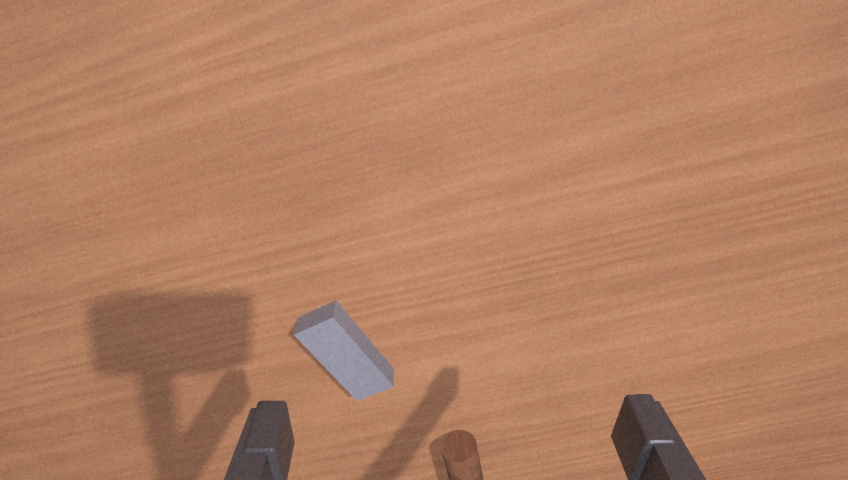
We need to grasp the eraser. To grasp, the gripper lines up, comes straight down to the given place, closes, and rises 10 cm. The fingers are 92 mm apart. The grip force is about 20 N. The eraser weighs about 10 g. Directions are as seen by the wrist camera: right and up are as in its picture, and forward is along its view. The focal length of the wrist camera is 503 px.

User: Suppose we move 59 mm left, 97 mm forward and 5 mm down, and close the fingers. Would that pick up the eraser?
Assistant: Yes.

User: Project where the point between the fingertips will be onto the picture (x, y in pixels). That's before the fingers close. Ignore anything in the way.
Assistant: [319, 357]

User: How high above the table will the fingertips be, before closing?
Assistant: 7 mm

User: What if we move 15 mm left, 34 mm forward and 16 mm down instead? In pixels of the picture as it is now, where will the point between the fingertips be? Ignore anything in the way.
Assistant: [406, 430]

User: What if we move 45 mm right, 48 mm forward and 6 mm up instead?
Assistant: [567, 358]

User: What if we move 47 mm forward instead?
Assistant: [448, 374]

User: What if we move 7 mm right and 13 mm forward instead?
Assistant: [475, 403]

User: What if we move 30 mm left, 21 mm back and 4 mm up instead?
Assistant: [337, 432]

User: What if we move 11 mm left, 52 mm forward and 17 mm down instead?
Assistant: [419, 415]

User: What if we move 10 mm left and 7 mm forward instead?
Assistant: [422, 409]
